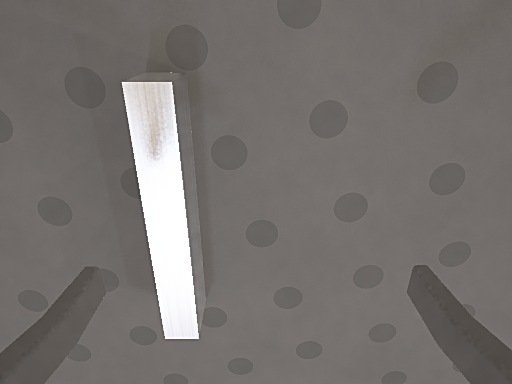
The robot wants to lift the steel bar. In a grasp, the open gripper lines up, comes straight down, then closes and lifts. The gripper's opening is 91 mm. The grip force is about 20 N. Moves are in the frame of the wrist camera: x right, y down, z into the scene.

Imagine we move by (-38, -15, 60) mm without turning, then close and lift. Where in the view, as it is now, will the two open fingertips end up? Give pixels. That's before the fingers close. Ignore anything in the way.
(82, 215) and (272, 214)

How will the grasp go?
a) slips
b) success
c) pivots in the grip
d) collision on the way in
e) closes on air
b
